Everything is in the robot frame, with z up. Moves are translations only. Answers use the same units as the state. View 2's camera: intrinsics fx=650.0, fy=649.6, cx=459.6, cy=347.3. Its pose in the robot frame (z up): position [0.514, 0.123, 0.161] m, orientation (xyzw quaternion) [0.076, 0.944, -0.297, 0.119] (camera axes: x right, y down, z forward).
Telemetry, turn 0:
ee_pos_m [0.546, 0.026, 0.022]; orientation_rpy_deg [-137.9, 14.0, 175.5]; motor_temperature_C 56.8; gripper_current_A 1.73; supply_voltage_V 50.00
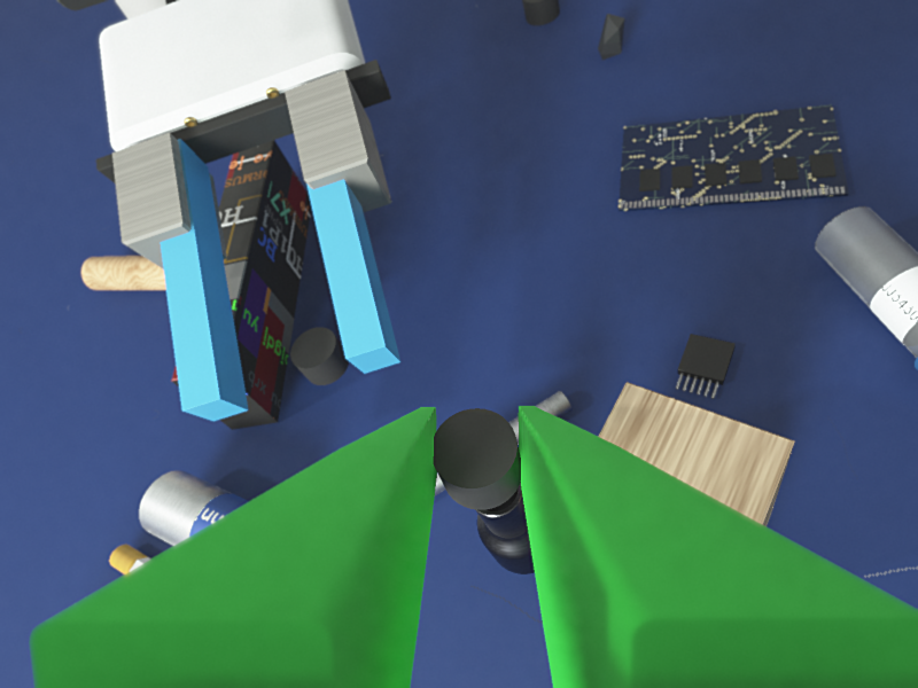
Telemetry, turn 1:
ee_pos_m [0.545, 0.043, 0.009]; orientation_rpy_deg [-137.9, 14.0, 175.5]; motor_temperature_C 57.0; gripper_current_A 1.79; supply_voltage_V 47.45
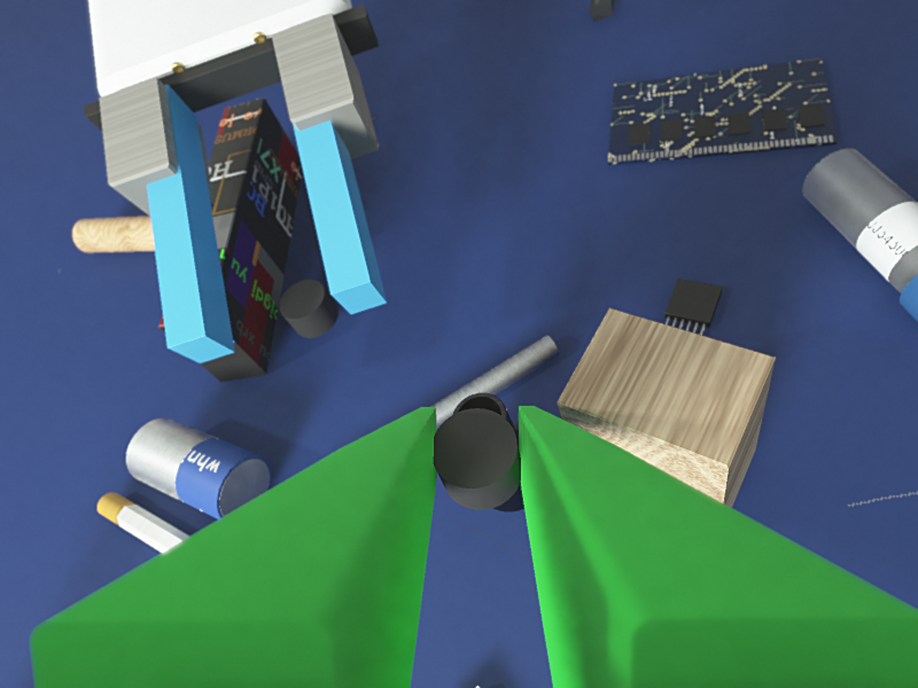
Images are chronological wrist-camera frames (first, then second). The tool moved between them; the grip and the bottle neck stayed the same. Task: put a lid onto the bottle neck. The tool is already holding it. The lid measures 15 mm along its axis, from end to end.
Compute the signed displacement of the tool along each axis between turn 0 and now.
[-0.001, 0.017, -0.013]
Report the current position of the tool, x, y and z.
[0.545, 0.043, 0.009]
